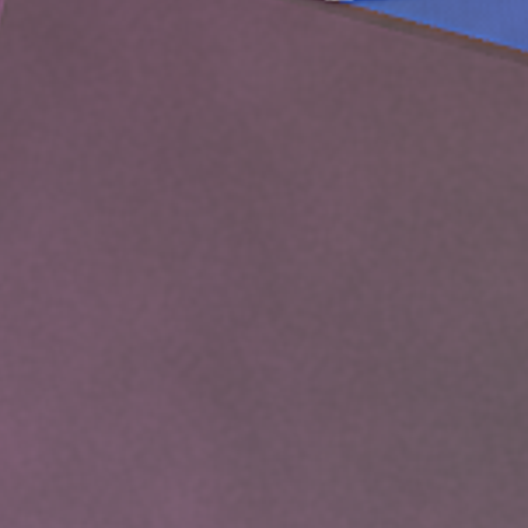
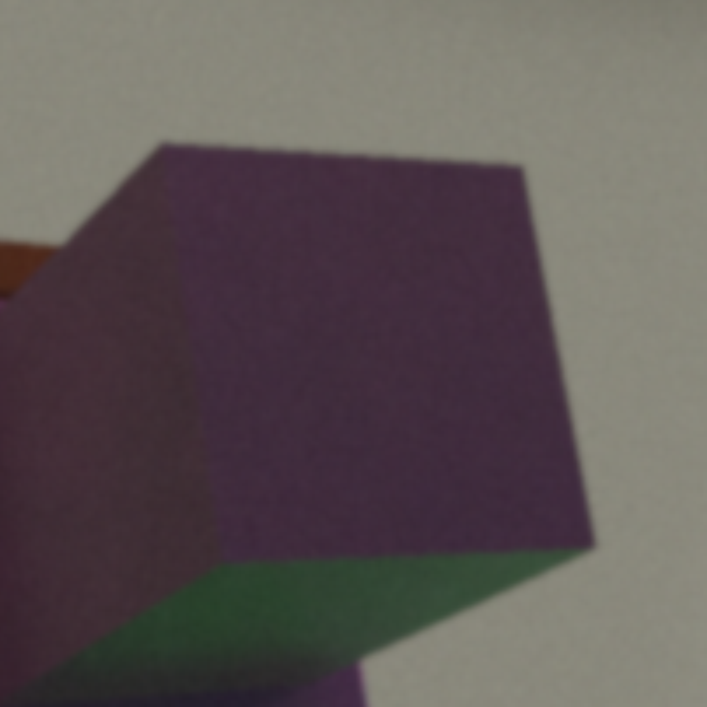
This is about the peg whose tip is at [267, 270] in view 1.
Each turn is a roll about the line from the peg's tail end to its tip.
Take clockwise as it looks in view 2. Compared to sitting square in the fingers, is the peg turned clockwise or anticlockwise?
Anticlockwise

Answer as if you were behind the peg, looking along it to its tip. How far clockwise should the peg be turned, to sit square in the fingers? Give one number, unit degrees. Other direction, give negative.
-18

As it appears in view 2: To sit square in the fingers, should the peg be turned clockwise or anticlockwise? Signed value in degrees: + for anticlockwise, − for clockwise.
-18
